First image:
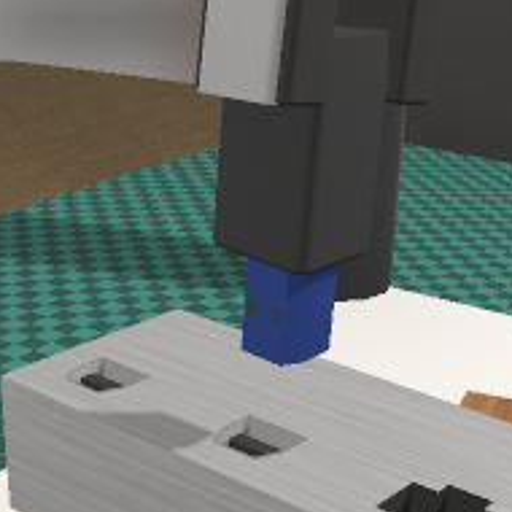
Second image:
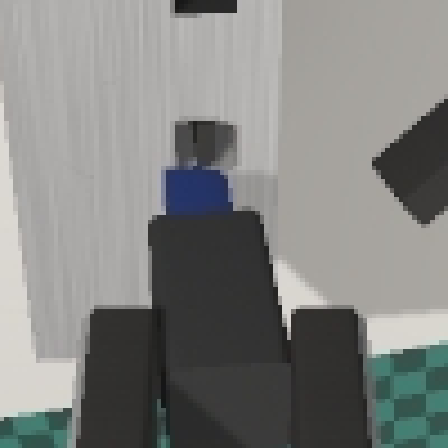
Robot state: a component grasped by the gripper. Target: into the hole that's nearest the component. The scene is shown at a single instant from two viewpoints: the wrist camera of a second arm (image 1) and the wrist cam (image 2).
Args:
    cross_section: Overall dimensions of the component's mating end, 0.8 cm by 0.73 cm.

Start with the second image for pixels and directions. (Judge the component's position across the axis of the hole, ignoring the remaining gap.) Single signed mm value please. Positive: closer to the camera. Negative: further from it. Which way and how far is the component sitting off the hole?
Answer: 1.6

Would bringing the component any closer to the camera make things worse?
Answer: Yes

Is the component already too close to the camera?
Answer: Yes

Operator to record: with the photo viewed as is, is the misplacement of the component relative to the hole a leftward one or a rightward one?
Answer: Leftward

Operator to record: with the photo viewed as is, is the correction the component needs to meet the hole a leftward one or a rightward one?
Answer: Rightward

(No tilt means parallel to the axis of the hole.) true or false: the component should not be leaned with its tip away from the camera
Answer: true
